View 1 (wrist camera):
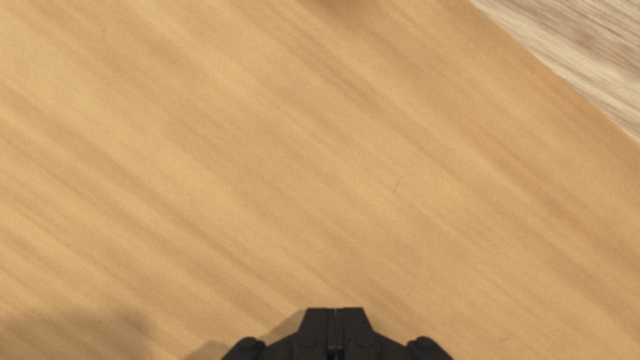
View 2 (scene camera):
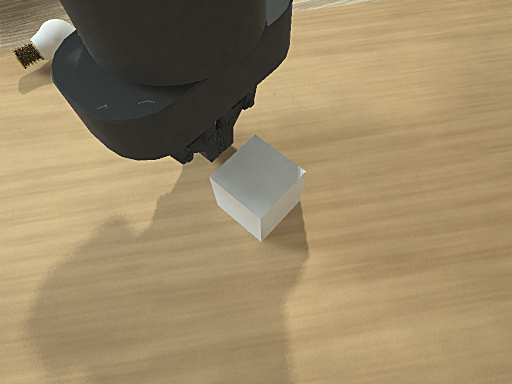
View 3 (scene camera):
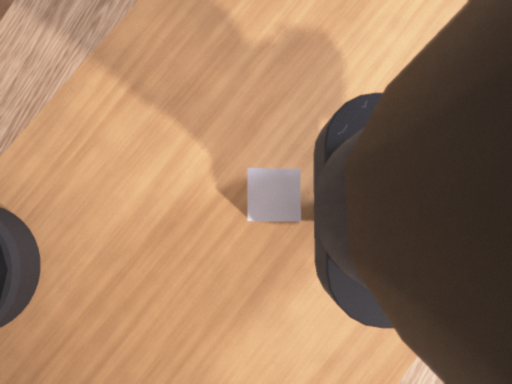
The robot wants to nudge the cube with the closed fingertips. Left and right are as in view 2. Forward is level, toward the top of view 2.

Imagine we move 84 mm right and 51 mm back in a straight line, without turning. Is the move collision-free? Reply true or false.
false
